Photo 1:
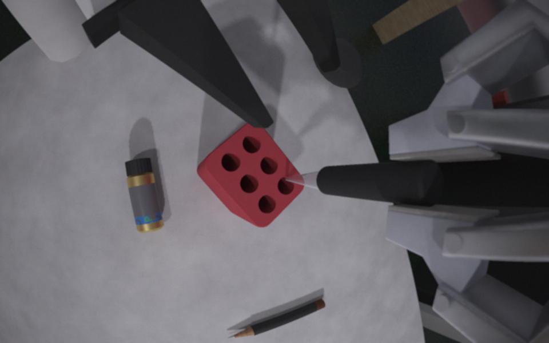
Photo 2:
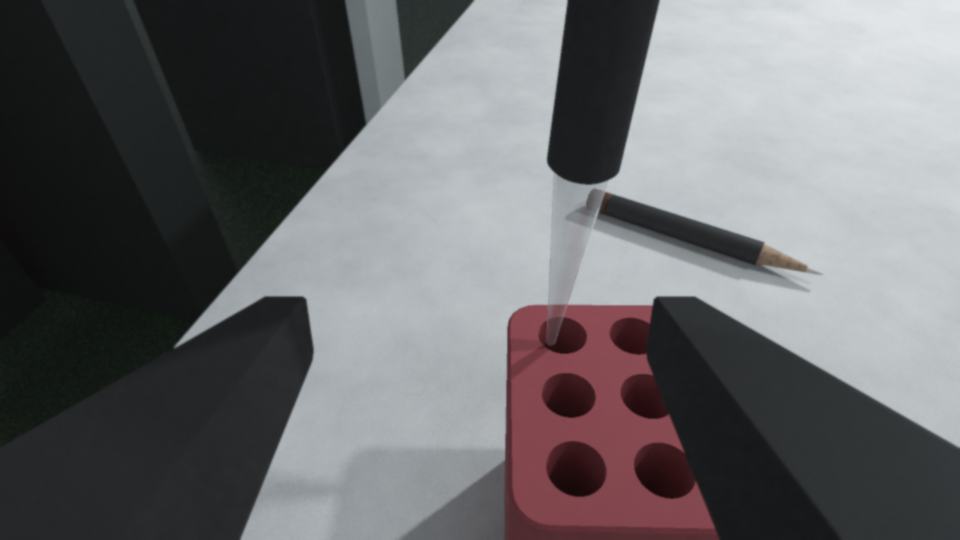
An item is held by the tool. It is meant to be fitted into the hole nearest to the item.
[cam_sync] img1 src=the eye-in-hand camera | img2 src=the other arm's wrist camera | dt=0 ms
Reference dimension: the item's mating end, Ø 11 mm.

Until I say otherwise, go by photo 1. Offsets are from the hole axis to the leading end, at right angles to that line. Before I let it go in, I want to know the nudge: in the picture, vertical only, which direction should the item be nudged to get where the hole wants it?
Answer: Down
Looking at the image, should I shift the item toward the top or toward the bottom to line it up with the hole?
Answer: Shift it toward the bottom of the image.
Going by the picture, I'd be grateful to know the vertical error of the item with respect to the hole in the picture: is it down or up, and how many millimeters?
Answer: Up, 4.7 mm
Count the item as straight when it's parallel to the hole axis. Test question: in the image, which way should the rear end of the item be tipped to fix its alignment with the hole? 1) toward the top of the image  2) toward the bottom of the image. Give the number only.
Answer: 1
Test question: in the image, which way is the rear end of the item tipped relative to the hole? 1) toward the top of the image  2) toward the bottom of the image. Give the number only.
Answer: 2
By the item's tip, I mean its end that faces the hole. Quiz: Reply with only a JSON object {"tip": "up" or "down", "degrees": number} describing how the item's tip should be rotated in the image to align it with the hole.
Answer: {"tip": "down", "degrees": 2}
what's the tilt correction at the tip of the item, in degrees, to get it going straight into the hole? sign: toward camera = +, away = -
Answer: +2°
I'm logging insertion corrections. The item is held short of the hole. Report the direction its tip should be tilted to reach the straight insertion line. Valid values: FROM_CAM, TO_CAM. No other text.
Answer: TO_CAM
